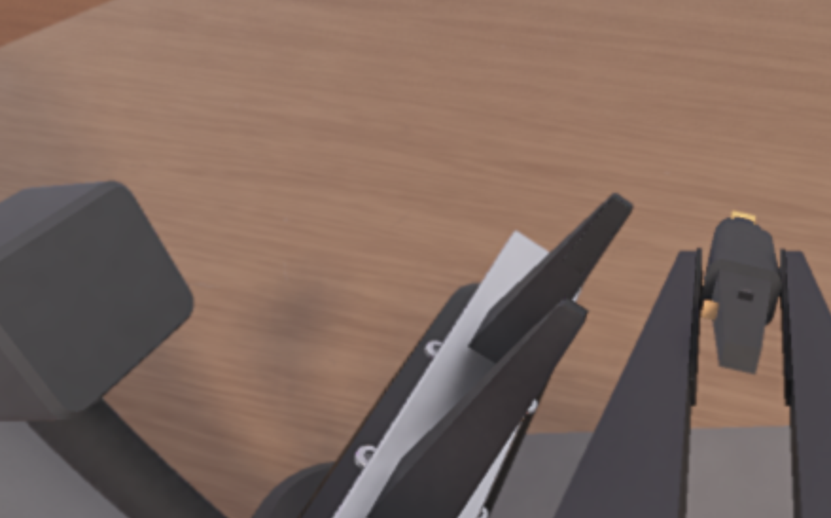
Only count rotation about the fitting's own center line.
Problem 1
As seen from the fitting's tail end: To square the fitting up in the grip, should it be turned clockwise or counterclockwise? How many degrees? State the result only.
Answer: 13 degrees counterclockwise
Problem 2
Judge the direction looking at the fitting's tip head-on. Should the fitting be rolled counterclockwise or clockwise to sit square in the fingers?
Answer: clockwise
